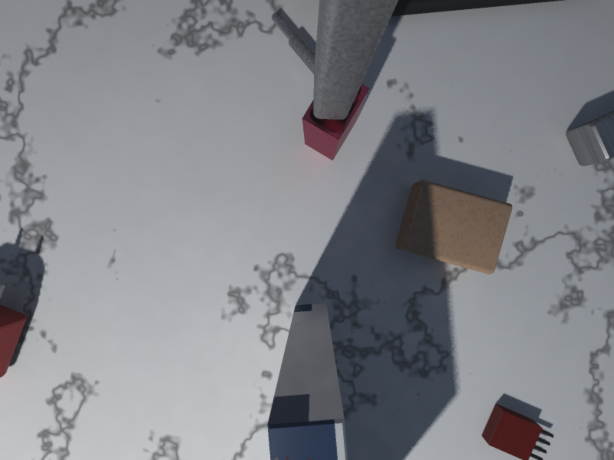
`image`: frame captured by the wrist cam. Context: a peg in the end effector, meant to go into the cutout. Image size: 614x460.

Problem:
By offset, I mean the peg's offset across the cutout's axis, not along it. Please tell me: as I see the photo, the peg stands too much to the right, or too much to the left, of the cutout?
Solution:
Too much to the left
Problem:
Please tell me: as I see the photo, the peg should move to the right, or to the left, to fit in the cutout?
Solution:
To the right
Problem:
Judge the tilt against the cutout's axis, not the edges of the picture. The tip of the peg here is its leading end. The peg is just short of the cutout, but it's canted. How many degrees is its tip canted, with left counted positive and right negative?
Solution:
+3°
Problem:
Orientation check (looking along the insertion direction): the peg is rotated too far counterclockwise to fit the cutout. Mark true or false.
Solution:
True
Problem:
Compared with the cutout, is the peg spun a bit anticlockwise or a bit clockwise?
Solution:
anticlockwise
